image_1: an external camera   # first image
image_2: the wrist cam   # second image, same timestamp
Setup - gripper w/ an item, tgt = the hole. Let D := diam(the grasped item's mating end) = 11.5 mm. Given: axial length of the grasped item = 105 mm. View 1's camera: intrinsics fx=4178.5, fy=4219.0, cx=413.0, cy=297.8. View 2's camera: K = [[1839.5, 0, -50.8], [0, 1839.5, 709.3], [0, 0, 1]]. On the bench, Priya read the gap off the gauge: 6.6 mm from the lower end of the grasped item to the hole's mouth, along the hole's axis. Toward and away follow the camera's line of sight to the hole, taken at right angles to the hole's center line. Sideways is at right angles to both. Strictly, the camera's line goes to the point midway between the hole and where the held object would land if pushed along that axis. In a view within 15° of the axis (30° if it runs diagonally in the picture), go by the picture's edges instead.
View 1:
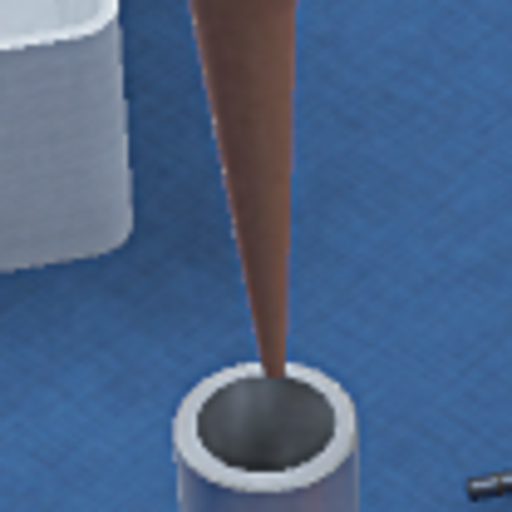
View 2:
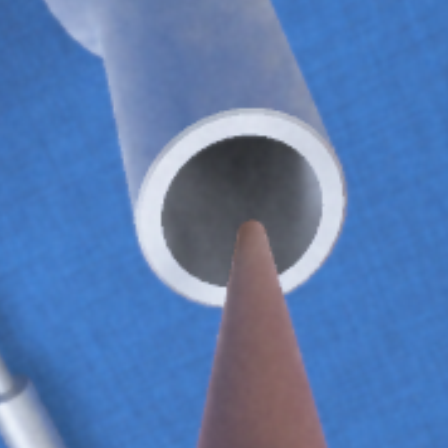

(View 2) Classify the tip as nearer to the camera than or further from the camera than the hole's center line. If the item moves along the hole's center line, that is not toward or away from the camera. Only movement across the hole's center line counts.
Nearer
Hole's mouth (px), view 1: (266, 423)
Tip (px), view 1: (274, 371)
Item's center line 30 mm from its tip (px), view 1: (252, 117)
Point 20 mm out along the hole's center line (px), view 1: (259, 272)
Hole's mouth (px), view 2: (241, 213)
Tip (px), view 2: (251, 233)
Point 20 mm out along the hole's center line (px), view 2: (273, 317)
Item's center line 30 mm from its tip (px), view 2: (259, 408)
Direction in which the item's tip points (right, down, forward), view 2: [0.11, -0.62, 0.78]
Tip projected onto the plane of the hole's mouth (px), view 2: (241, 201)
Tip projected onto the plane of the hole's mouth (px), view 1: (276, 419)
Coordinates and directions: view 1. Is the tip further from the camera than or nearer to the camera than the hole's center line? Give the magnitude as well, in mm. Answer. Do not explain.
0 mm
